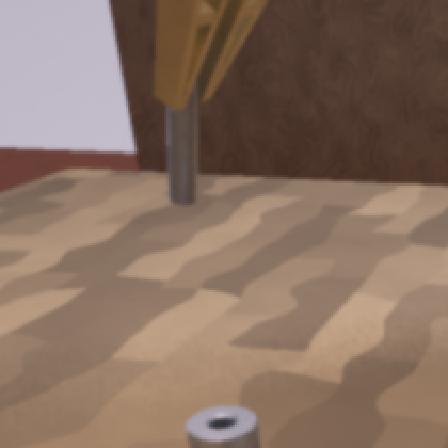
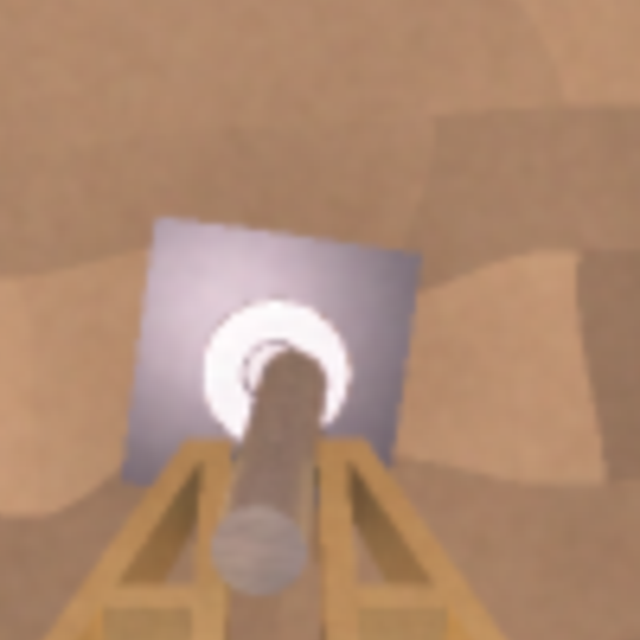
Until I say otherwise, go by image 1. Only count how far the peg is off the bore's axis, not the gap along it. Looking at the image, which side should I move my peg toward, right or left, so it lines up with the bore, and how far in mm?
Right, 1.2 mm

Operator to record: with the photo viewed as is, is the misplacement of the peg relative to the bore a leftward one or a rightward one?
Leftward

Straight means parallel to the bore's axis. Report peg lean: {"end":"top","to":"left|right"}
{"end":"top","to":"right"}

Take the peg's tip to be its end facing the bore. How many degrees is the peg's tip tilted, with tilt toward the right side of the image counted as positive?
-8°

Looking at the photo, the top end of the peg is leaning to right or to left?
right

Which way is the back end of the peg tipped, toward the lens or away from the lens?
Toward the lens
